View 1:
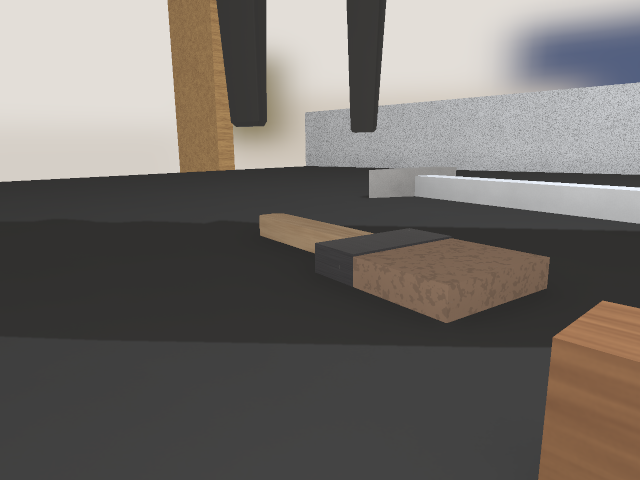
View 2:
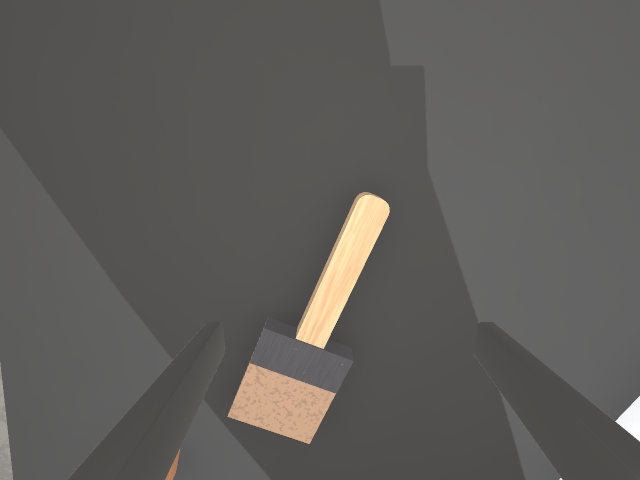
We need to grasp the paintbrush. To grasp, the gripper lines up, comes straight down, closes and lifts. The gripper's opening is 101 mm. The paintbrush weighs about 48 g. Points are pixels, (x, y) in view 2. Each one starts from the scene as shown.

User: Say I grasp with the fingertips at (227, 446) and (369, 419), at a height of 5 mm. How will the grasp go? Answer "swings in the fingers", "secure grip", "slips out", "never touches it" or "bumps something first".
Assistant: slips out

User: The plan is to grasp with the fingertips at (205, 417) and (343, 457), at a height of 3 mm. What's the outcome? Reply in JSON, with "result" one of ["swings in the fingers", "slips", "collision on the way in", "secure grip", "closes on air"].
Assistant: {"result": "closes on air"}

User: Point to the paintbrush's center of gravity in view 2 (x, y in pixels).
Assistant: (305, 347)

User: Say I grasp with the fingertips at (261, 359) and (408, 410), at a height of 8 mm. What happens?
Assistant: A finger hits the paintbrush on the way in.

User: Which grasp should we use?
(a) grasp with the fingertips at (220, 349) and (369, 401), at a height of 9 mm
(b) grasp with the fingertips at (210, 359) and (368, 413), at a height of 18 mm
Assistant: (a)

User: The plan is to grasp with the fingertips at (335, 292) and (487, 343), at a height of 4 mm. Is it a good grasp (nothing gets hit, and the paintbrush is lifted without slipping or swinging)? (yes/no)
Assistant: no

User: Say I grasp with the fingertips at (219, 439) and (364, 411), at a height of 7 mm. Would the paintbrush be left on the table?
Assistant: Yes

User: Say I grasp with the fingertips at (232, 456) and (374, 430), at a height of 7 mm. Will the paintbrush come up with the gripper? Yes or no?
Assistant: No

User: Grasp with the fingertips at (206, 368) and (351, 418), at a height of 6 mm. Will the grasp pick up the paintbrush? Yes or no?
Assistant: Yes

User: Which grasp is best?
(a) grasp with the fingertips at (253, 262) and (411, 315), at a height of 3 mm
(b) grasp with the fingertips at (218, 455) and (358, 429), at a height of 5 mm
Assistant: (a)

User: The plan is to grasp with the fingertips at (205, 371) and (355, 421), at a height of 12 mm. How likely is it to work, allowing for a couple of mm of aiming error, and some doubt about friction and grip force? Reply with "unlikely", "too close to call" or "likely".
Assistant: too close to call
